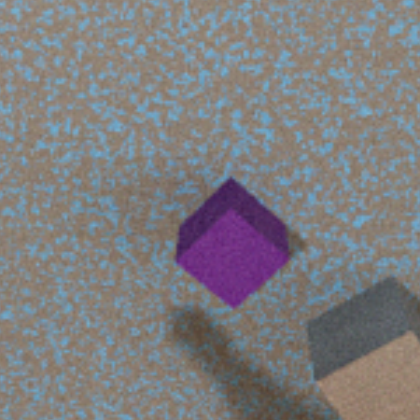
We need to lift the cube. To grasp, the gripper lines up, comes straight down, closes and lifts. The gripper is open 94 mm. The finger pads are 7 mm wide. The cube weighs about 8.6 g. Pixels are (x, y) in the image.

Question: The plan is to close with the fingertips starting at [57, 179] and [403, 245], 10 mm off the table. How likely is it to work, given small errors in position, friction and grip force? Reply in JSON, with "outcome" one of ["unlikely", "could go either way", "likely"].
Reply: {"outcome": "could go either way"}
